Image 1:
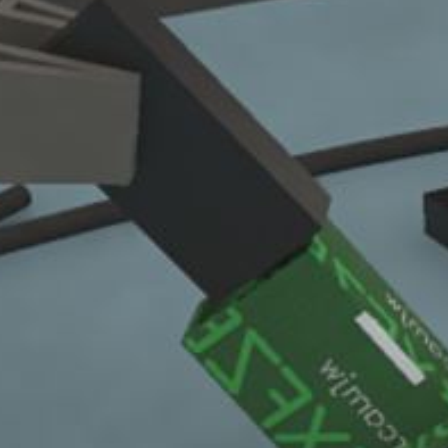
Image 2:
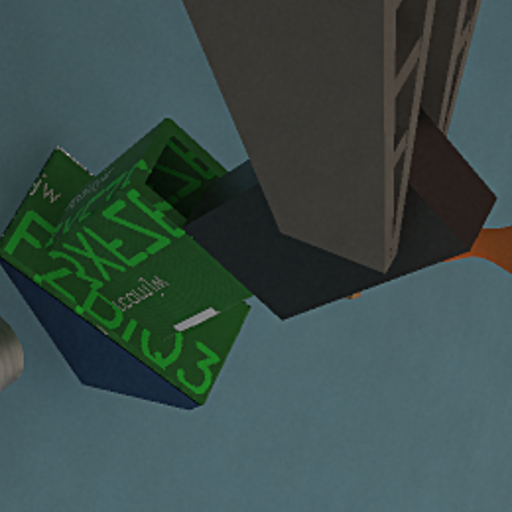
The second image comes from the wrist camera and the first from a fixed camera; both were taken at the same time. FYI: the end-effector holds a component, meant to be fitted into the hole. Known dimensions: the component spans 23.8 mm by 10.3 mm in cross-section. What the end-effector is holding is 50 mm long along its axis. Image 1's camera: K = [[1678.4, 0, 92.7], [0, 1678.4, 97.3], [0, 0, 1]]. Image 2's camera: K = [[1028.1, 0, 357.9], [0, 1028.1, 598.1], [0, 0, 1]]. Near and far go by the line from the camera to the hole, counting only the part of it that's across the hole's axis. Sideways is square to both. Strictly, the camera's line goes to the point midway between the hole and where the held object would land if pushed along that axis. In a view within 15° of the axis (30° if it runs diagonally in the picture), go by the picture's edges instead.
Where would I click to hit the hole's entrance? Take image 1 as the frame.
[251, 277]
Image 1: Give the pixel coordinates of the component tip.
[274, 251]
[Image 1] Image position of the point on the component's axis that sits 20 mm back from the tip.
[189, 165]
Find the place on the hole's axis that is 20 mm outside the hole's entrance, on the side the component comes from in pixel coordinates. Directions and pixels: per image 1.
[171, 189]
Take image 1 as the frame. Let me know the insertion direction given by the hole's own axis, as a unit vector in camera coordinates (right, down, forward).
[0.67, 0.74, 0.08]
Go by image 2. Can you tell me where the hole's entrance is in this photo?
[214, 207]
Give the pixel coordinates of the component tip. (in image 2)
[246, 254]
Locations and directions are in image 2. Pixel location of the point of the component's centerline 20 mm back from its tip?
[309, 223]
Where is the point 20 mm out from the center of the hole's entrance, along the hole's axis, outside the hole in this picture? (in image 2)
[278, 166]
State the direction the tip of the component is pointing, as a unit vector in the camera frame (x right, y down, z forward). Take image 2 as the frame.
[-0.60, -0.02, 0.80]
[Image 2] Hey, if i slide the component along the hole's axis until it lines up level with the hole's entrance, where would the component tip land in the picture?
[239, 257]
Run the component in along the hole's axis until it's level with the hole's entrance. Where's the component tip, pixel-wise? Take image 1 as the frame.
[283, 261]
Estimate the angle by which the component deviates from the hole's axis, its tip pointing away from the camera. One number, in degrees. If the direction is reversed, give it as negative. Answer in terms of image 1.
4
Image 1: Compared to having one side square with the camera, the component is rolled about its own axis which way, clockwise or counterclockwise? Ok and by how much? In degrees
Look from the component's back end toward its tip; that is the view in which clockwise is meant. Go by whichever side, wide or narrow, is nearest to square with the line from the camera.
Clockwise, 28 degrees
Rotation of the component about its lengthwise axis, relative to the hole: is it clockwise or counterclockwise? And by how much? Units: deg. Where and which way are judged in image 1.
Clockwise, 3 degrees
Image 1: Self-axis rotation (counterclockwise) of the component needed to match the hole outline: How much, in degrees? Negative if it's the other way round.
3
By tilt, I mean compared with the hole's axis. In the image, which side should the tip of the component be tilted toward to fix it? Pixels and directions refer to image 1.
Left
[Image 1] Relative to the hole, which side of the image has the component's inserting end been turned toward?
Right
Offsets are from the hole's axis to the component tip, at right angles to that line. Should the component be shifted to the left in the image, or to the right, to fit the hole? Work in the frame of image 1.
It should be shifted to the left.
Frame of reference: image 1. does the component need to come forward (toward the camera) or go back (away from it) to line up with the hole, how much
back, 7.5 mm
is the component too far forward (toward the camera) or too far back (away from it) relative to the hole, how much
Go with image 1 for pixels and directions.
too far forward, 7.5 mm
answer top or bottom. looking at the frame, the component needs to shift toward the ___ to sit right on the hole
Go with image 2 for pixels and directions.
top
